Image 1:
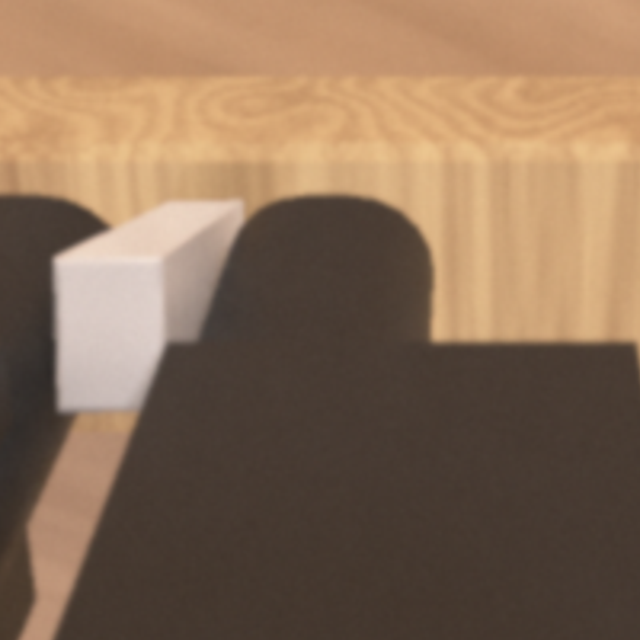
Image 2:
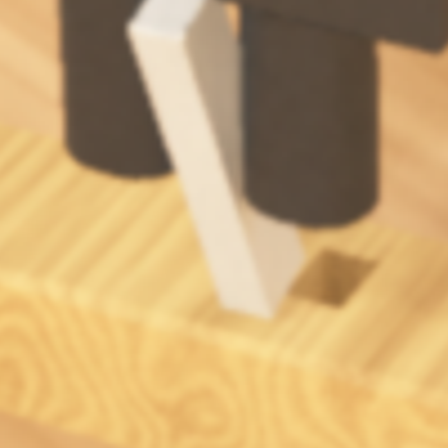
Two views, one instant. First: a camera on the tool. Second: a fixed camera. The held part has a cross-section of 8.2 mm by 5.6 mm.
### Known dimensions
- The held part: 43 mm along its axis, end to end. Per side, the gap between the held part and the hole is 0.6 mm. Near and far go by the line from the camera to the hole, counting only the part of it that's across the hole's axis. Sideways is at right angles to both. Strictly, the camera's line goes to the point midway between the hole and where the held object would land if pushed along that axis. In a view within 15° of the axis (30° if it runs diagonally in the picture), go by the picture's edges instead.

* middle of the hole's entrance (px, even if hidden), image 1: [155, 310]
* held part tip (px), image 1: [208, 252]
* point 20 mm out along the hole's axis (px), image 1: [103, 437]
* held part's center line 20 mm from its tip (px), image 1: [172, 283]
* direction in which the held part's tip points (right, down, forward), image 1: [-0.05, -0.10, 0.99]
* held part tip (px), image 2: [264, 284]
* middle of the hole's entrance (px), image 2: [331, 278]
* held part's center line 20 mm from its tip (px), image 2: [223, 157]
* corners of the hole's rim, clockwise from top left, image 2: [322, 246], [380, 262], [341, 310], [282, 293]
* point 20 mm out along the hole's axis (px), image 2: [329, 114]
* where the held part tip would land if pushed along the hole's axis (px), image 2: [264, 295]
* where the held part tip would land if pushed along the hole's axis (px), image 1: [211, 245]
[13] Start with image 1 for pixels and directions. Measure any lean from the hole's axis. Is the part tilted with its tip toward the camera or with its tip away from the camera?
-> It's tilted 18° with its tip away from the camera.
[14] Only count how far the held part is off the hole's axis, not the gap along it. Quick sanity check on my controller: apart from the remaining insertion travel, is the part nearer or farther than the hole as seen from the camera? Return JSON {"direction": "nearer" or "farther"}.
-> {"direction": "nearer"}
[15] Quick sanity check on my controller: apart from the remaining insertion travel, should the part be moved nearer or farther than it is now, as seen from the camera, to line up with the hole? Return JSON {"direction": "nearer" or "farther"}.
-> {"direction": "farther"}
